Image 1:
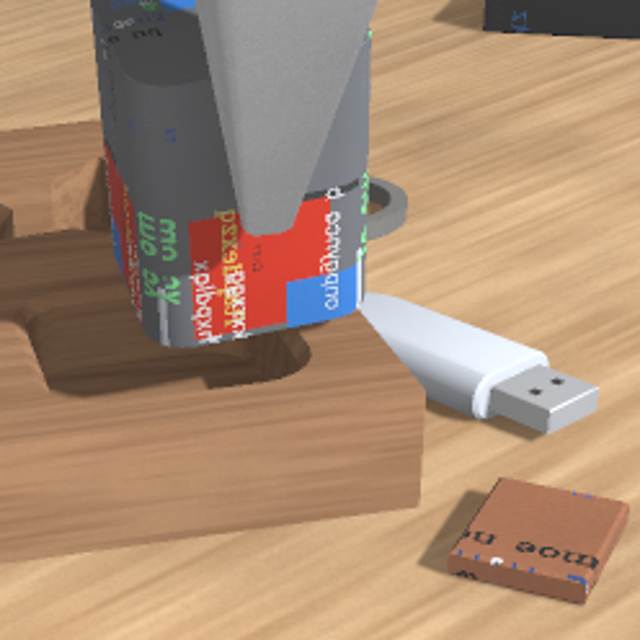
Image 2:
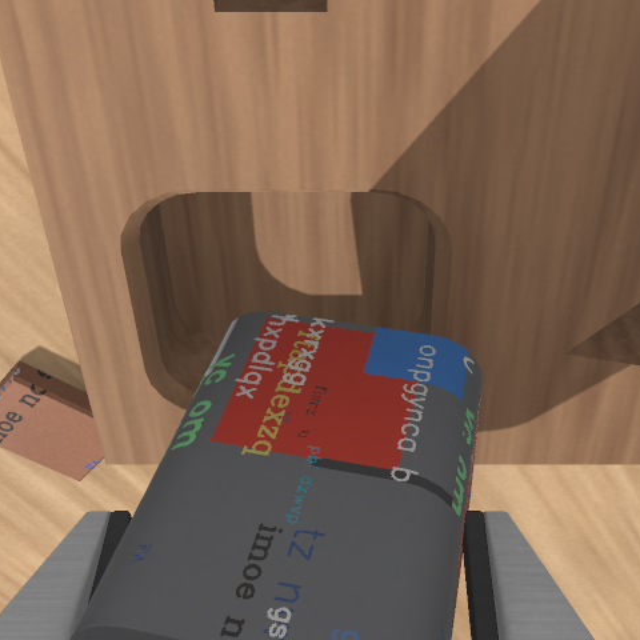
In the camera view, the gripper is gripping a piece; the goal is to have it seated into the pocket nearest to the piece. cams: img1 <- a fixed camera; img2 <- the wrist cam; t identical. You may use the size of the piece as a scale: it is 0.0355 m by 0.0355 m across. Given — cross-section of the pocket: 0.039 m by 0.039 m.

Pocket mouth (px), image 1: [156, 333]
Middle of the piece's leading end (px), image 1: [234, 270]
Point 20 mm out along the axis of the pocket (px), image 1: [153, 215]
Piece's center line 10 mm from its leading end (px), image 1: [232, 218]
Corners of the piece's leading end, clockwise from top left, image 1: [105, 232], [308, 192], [376, 311], [153, 356]
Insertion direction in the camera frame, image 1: [0.08, 0.87, 0.49]
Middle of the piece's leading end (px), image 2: [350, 419]
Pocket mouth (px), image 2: [290, 314]
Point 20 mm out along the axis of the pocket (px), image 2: [279, 434]
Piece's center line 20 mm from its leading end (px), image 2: [315, 537]
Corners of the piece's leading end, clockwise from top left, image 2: [222, 303], [486, 341], [467, 524], [238, 483]
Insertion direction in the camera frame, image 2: [0.00, -0.58, 0.81]
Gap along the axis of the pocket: 0.6 cm
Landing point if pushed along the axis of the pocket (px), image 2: [351, 387]
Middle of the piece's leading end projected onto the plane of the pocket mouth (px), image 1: [234, 302]

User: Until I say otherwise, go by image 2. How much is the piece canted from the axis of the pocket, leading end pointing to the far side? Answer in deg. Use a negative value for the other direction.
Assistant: +4

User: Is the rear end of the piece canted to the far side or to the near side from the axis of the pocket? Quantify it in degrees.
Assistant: 4 degrees to the near side

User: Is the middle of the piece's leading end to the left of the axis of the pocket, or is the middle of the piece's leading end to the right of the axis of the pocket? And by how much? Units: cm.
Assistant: 0.9 cm right

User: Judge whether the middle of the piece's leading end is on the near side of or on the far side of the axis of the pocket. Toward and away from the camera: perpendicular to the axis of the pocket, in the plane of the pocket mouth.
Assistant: Far side

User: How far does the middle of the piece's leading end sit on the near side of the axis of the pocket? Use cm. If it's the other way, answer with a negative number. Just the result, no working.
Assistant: -1.4

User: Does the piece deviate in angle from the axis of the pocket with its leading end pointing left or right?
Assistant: Right

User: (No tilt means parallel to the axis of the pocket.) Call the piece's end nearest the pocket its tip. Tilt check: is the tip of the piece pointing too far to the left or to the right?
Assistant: right
